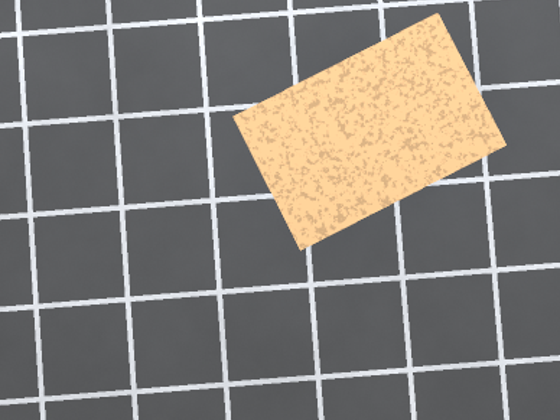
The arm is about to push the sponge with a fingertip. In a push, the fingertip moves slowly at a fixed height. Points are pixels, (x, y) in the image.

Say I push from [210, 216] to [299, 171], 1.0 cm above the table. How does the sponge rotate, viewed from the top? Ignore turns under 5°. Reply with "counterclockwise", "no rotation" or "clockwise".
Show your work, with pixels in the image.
In the image, it goes mostly right.
The center of mass is at [369, 133].
The push's line passes through the center of mass.
Pushing right, through the center of mass, slides it with almost no turn.
Answer: no rotation
